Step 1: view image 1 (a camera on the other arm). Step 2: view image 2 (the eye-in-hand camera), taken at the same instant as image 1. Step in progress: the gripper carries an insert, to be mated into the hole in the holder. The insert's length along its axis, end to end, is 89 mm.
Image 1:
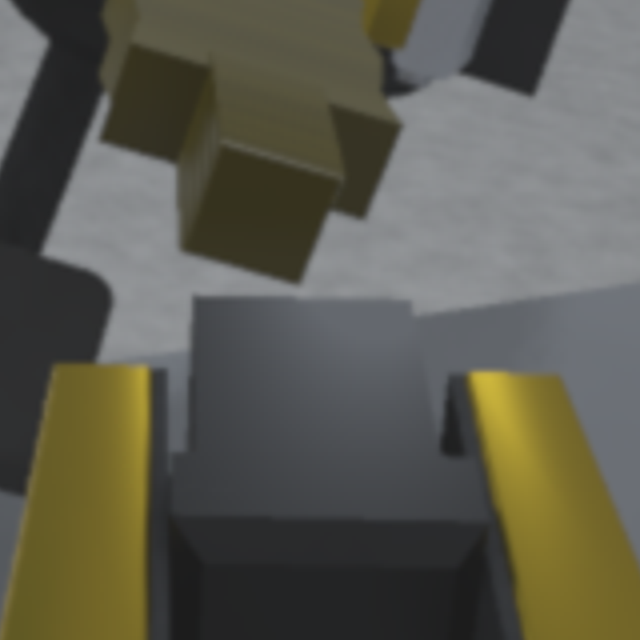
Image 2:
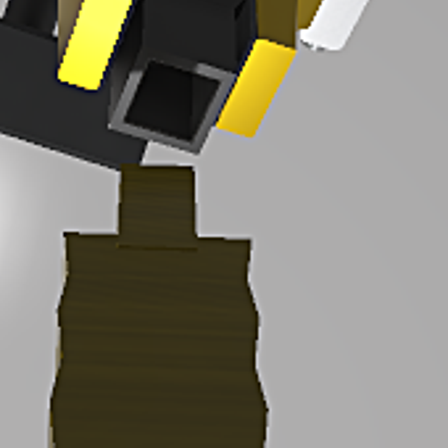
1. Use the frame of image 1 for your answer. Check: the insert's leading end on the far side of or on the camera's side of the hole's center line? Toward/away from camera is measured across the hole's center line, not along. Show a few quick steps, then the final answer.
Image 1: tip at (261, 216), hole at (295, 387)
Image 2: tip at (154, 195), hole at (171, 102)
Let g be the gap along the axis, d the offset away from image 1's camera, and s the offset to the right in image 1
s ≈ -1.2 mm
In image 1 it looks 12.8 mm out along the axis: 0.56 g - 0.83 d - 0.01 s = 12.8
In image 2 it looks -1.9 mm across the axis (right is positive): 0.47 d + 0.88 s = -1.9
Solving: g = 20.2 mm, d = -1.8 mm
=> Camera's side
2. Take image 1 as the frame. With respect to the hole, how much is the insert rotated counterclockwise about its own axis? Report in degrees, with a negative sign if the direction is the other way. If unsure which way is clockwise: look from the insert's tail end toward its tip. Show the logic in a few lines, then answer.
Across its tip, its midline runs from (202, 198) to (320, 233)
Matched to the hole, that would run from (199, 215) to (323, 217)
So it's rolled about 17° counterclockwise
=> 17
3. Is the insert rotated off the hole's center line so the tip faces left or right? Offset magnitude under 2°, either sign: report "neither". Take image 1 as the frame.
neither
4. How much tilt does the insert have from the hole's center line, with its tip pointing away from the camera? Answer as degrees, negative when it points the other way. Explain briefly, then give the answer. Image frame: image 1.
Tip at (261, 216)
30 mm back along its center line: (242, 75)
If it were straight, that would be at (247, 45)
The difference has a component of 28.6 px away from the camera
At about 10.6 px/mm, that's 28.6 / 10.6 = 2.7 mm
Its tail end leans asin(2.7 / 30) = 5° that way, so its tip points towards the camera
=> -5
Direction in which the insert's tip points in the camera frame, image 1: [0.00, 0.45, -0.89]
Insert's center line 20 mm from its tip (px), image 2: (154, 282)
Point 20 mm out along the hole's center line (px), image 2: (169, 188)
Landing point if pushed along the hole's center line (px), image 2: (157, 108)
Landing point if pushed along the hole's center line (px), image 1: (274, 366)
